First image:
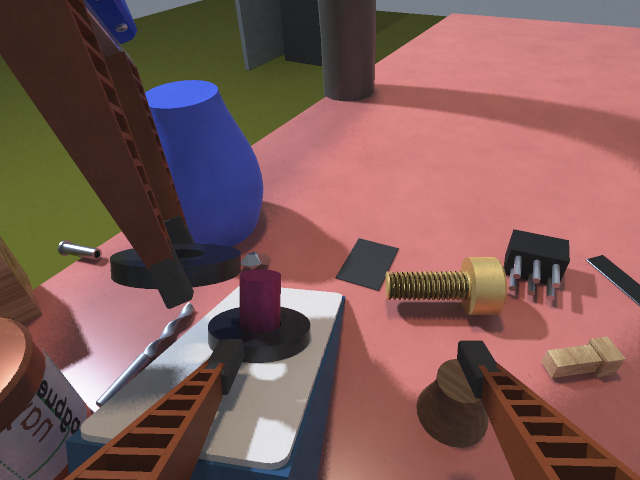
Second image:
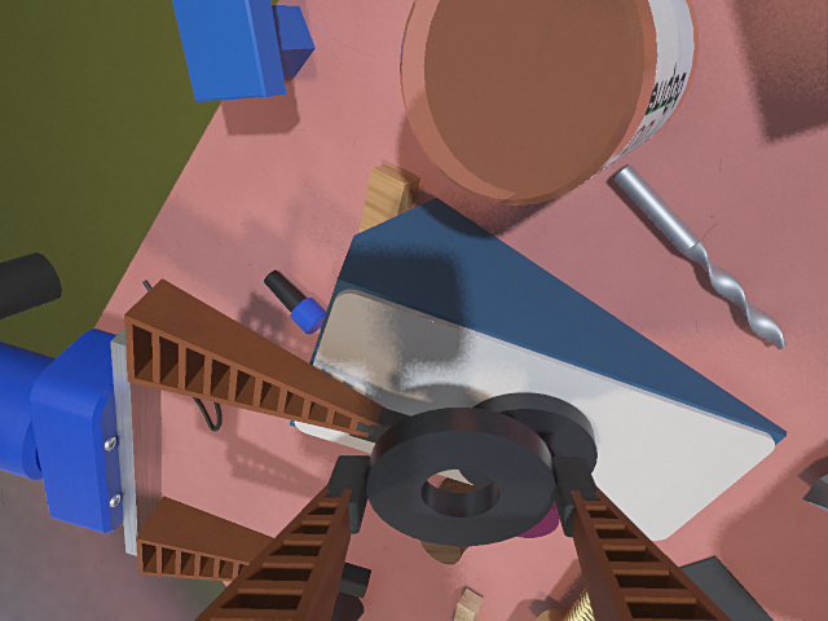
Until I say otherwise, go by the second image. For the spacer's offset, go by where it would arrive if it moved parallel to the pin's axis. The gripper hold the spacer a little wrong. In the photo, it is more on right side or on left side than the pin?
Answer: Left side
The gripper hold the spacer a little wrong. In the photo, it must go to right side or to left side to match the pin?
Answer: Right side
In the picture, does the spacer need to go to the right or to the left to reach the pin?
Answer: It needs to go to the right.
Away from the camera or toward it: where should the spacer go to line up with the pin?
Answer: Away from it
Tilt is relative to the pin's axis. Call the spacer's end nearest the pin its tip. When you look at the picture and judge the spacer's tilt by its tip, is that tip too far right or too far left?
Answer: The tip is too far left.
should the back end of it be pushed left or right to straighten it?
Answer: left
